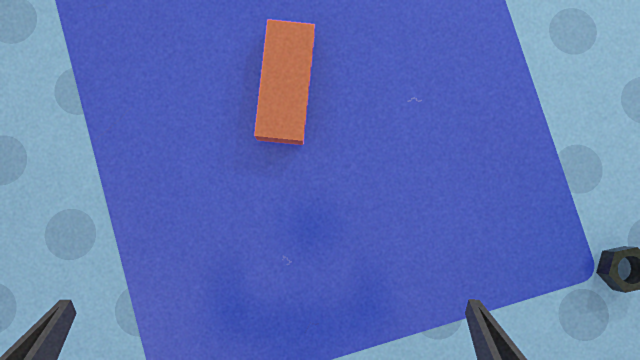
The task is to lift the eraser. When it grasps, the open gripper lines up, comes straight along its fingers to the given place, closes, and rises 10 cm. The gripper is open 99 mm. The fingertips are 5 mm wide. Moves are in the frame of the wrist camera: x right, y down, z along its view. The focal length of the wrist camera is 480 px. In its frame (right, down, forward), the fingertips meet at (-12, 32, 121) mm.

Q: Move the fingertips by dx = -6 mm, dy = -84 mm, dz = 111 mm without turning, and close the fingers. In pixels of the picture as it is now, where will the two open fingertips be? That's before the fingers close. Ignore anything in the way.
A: (180, 72) and (384, 73)

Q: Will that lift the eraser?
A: Yes
